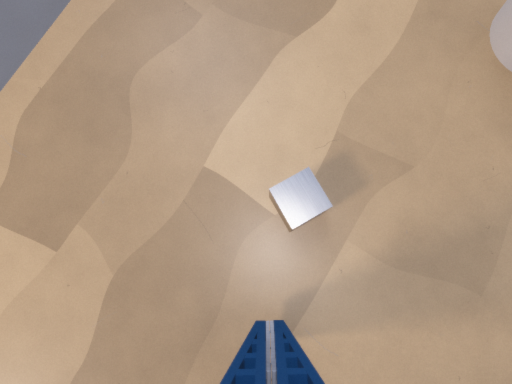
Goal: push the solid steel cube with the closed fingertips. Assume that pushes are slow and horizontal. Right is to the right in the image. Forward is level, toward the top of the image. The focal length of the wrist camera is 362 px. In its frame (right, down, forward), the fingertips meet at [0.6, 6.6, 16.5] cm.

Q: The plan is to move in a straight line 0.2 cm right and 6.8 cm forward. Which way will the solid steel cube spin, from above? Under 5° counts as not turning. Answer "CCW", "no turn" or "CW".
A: CW

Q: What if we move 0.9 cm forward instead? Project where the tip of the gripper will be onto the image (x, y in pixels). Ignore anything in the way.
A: [269, 315]

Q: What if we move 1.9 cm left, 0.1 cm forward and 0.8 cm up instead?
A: [227, 338]
